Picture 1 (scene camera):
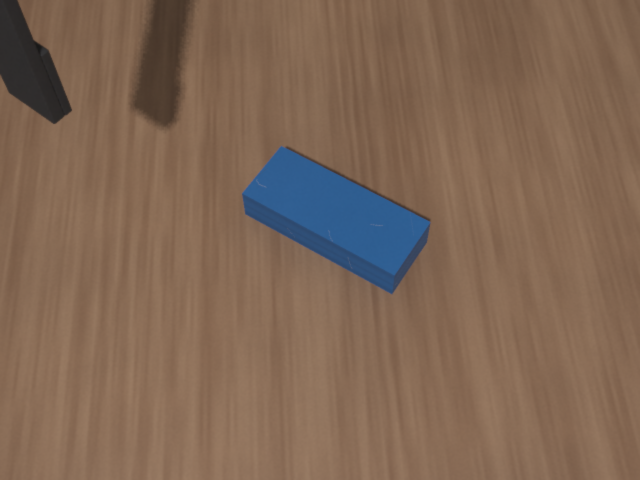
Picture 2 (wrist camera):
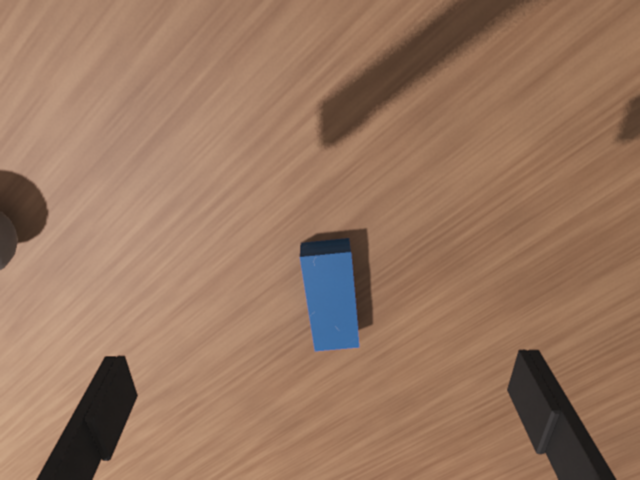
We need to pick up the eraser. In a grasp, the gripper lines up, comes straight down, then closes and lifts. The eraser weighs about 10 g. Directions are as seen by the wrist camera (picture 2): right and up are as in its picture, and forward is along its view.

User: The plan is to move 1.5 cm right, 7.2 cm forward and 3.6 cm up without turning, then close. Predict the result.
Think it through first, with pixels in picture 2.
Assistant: Open fingertips: (241, 235) and (473, 231)
Their height above the table: 0.4 cm
Way in: clear.
The fingers overlap it by 0.8 cm from their tips.
They meet a corner or a slope.
That's too steep for friction to hold.
Answer: It slips out as the fingers close.

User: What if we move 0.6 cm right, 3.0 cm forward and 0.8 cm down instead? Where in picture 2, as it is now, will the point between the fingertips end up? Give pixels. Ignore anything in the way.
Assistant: (341, 369)

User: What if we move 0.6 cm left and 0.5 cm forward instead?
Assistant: (299, 366)

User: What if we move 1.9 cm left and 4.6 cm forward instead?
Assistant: (268, 334)

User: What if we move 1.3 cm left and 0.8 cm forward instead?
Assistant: (275, 363)
